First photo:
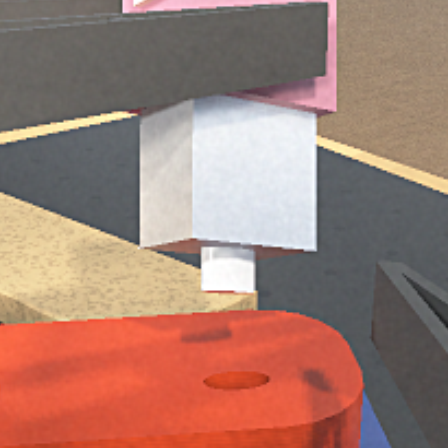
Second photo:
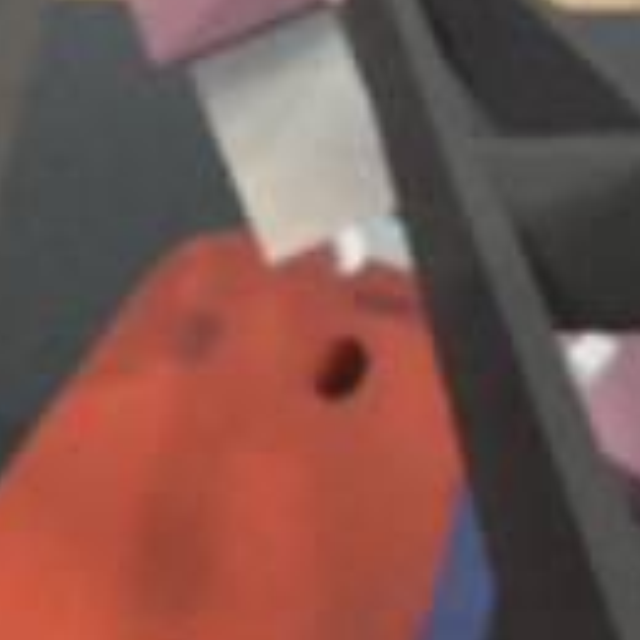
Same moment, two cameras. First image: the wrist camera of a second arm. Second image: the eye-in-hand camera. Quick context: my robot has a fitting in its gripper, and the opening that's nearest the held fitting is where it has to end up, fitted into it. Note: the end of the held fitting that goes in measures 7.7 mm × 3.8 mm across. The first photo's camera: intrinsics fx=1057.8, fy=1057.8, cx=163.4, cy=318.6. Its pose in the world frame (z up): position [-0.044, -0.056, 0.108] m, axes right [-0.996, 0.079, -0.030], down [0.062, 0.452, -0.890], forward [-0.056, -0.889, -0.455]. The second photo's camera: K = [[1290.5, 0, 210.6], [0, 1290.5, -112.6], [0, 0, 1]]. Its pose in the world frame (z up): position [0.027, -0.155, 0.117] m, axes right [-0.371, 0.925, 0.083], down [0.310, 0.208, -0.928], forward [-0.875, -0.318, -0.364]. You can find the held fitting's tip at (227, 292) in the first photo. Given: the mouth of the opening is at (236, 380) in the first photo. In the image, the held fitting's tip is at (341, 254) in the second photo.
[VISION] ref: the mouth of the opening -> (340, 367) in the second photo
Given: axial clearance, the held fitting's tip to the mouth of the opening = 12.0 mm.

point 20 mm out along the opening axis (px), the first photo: (237, 234)
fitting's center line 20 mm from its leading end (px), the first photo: (228, 132)
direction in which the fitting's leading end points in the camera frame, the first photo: [-0.01, 1.00, -0.06]
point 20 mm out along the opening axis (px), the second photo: (370, 169)
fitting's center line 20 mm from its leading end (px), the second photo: (251, 31)
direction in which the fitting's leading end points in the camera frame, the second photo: [0.37, 0.92, 0.09]
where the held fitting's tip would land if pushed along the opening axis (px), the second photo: (324, 370)
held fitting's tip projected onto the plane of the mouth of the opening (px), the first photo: (228, 376)

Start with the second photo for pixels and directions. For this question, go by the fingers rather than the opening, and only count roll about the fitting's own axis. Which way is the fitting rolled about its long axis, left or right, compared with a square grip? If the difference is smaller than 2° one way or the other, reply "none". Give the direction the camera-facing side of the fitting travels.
right

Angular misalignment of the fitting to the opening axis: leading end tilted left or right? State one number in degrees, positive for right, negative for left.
+29

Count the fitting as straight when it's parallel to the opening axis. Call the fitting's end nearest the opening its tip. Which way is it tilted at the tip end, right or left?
right

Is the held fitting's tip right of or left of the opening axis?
left

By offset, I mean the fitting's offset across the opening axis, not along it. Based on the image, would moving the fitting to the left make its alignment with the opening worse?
Yes

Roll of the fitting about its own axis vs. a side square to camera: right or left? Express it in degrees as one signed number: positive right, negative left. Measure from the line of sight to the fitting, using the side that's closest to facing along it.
+2

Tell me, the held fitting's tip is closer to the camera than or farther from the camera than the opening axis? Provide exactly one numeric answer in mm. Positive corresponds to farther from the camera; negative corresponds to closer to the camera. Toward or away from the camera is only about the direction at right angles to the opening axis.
-0.7

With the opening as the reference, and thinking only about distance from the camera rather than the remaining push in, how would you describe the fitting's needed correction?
Further from the camera

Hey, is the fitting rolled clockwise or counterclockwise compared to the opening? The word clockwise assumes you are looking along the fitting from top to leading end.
counterclockwise

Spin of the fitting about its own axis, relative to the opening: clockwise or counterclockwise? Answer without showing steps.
counterclockwise

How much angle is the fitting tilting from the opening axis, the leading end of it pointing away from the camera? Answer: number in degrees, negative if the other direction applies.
-11

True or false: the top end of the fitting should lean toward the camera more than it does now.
True
